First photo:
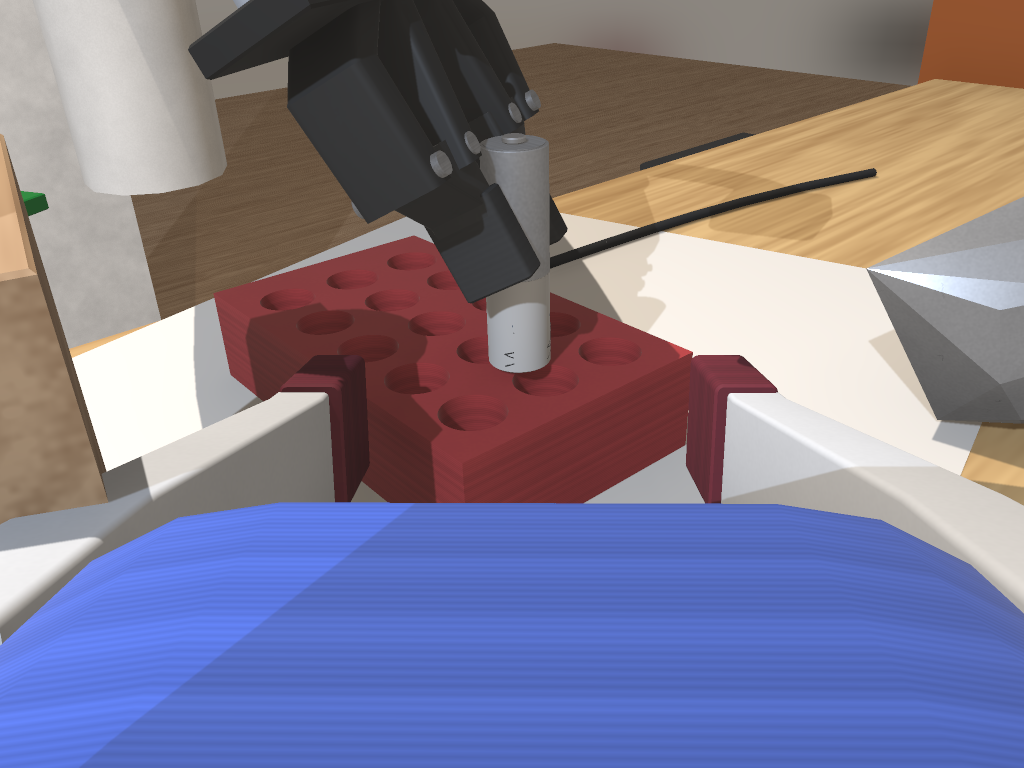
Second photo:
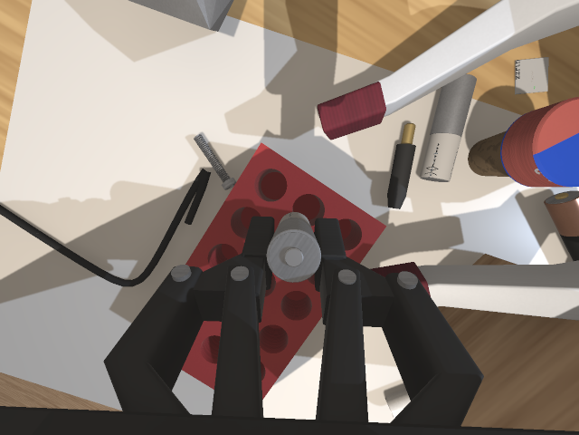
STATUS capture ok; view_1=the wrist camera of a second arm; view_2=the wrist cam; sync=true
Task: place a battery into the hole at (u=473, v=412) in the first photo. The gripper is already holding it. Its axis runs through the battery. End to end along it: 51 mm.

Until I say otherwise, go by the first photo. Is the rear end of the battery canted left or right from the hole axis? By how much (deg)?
0 degrees

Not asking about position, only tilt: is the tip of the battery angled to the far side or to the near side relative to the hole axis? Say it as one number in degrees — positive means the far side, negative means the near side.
0

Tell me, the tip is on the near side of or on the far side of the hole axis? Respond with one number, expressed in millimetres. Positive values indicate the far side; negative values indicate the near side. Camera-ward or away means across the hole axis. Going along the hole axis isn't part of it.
21.3

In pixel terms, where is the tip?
(519, 359)

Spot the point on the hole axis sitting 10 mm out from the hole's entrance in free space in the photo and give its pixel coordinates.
(470, 370)

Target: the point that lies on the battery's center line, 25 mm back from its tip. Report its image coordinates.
(517, 257)

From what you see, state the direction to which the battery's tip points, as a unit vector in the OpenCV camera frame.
[0.03, 0.87, 0.48]

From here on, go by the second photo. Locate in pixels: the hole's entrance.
(345, 234)

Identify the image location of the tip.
(294, 227)

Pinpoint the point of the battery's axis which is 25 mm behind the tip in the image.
(294, 238)

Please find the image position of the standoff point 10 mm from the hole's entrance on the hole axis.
(350, 239)

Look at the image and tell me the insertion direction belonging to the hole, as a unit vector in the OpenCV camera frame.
[0.02, -0.11, 0.99]

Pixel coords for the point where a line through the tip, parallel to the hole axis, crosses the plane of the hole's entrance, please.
(294, 227)

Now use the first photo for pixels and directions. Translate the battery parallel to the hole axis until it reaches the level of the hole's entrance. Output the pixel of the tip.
(519, 363)
